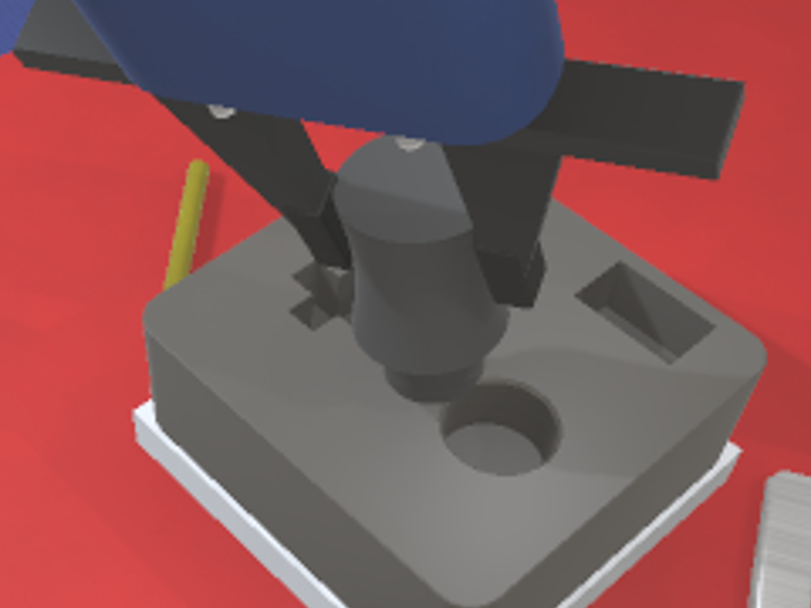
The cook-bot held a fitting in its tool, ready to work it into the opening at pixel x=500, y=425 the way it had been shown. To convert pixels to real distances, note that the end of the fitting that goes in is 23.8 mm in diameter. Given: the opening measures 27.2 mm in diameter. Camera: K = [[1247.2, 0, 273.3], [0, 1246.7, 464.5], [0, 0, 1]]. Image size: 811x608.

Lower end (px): (434, 367)
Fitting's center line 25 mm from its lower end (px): (428, 292)
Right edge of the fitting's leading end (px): (481, 371)
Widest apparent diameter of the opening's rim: 116 px
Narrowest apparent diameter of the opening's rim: 90 px
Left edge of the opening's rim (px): (443, 414)
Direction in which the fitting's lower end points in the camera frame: [0.15, 0.60, 0.78]
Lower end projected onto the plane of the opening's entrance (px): (431, 385)
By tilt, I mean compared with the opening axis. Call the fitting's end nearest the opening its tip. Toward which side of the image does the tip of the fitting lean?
Right
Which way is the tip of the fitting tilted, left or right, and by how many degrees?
Right, 9 degrees
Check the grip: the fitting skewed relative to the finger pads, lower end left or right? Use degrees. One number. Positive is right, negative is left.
-1
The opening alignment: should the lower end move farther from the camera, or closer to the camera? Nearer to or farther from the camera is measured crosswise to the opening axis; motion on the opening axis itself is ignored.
Closer
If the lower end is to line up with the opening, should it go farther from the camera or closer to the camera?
Closer
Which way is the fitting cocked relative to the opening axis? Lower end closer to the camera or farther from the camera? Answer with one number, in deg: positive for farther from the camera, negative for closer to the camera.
0
